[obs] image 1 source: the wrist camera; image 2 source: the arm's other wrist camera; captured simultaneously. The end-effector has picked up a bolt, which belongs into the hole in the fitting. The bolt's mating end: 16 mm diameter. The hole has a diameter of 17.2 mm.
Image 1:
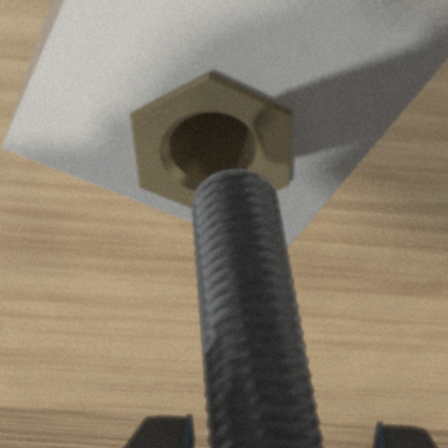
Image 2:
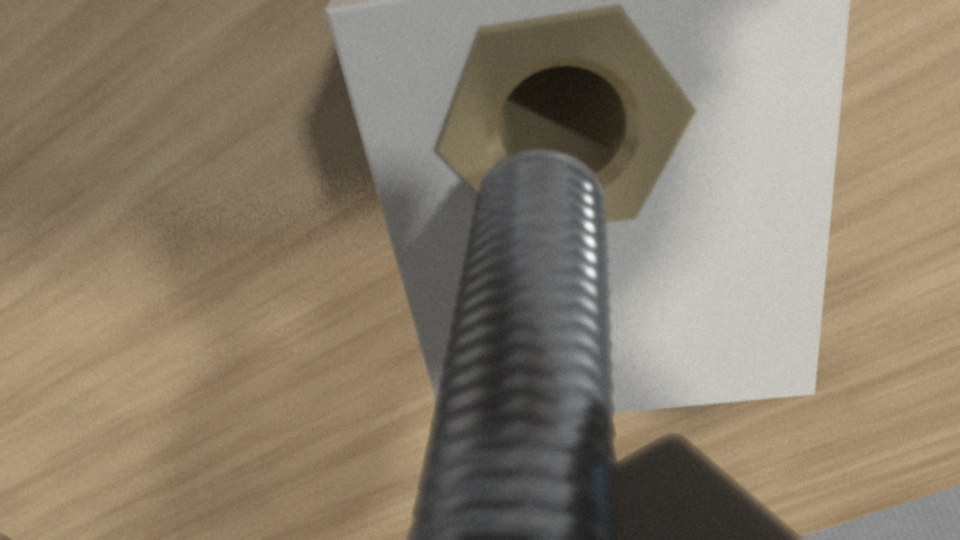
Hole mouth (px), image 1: [212, 153]
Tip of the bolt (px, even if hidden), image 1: [234, 200]
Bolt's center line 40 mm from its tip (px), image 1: [257, 383]
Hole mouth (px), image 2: [563, 132]
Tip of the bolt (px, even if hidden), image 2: [541, 203]
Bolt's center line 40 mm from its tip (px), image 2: [518, 471]
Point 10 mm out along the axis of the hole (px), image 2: [566, 167]
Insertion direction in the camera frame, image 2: [0.04, -0.57, 0.82]
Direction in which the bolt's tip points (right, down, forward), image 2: [0.11, -0.61, 0.78]
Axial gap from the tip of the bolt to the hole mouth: 14 mm
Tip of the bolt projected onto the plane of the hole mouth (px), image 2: [538, 151]
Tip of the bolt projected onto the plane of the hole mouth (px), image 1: [234, 152]
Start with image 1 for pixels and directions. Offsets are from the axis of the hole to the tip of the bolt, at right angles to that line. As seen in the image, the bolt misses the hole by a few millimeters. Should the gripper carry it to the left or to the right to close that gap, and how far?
To the left, 4 mm
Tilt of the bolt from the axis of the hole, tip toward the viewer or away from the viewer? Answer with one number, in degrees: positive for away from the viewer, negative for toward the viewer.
0
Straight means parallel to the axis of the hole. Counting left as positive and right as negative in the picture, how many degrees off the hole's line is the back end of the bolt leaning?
-5°
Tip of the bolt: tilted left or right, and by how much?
Left by 5°
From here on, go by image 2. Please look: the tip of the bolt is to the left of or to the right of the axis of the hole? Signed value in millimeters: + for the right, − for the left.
-3
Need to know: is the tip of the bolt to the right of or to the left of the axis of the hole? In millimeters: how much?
Left, 3 mm
